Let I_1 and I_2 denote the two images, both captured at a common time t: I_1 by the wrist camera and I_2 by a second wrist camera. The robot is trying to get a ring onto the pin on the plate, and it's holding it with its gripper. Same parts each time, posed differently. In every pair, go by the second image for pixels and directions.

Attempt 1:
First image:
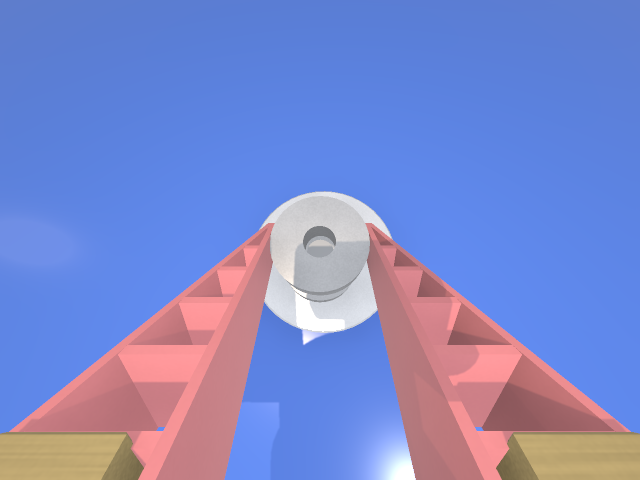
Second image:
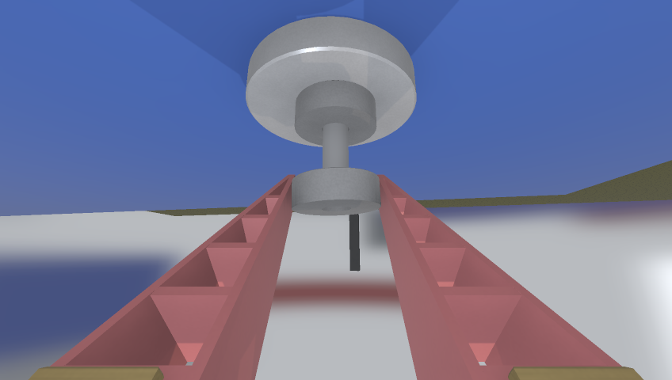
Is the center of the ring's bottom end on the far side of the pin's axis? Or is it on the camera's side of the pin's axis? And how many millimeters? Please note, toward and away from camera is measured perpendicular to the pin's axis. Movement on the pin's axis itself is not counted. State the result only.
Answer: Camera's side, 0.1 mm

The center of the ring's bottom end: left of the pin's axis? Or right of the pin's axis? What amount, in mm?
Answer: 0.0 mm
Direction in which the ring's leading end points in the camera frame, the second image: [-0.03, -0.97, 0.25]

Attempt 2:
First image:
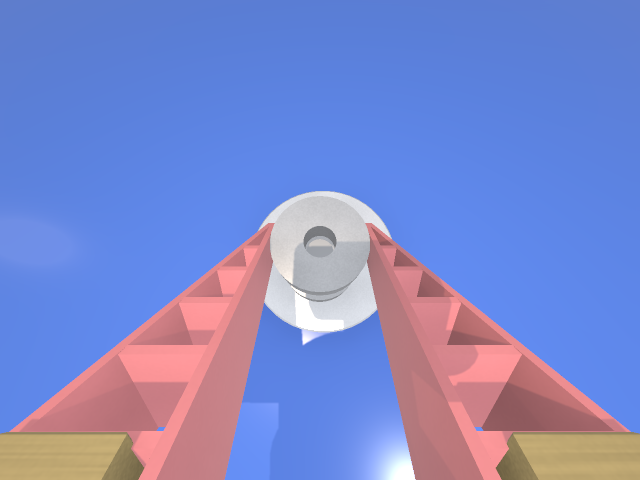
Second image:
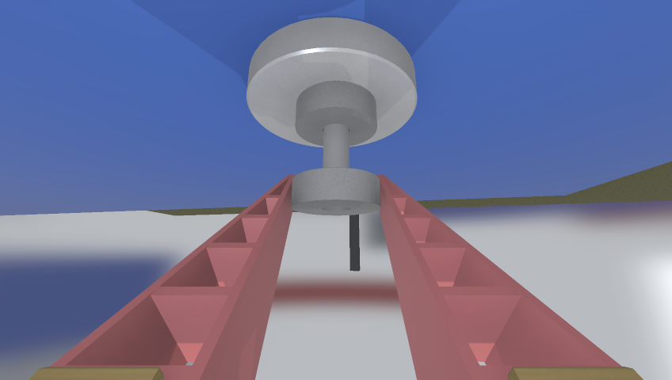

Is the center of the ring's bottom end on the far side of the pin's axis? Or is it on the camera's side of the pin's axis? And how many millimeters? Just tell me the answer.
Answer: Camera's side, 0.3 mm

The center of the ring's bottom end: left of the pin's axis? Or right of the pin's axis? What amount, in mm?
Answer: 0.0 mm
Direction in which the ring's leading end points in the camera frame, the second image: [0.00, -0.97, 0.25]

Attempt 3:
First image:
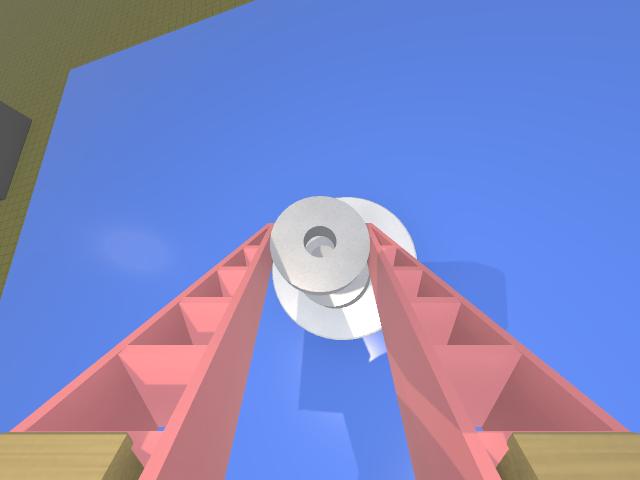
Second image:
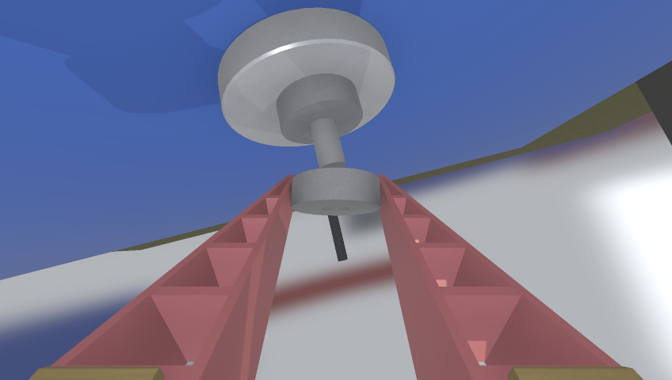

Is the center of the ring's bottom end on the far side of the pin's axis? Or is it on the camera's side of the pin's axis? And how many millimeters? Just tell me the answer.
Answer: Far side, 1.9 mm

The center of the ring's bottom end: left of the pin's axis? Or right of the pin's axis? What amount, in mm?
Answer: Left, 0.2 mm
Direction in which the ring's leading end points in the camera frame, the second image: [0.00, -0.97, 0.25]

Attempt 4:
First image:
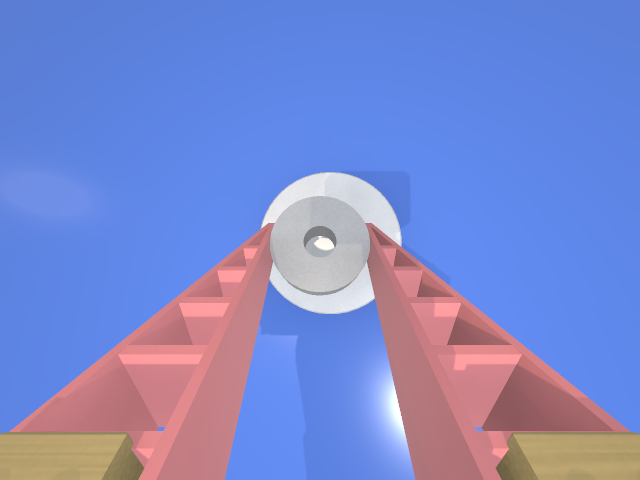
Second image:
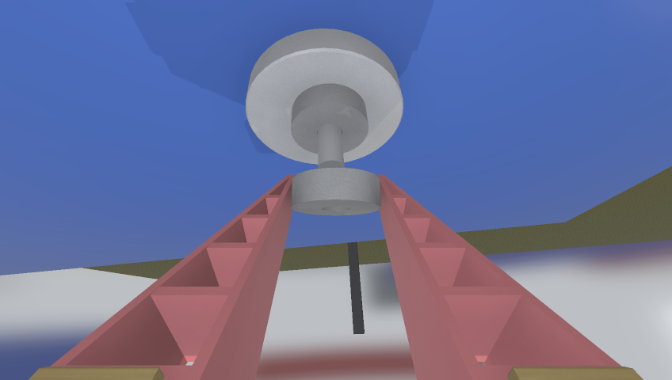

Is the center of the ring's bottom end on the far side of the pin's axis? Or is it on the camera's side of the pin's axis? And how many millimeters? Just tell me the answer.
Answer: Far side, 0.2 mm

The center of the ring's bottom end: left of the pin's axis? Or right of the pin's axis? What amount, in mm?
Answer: Right, 1.9 mm
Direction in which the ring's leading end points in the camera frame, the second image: [0.00, -0.97, 0.25]
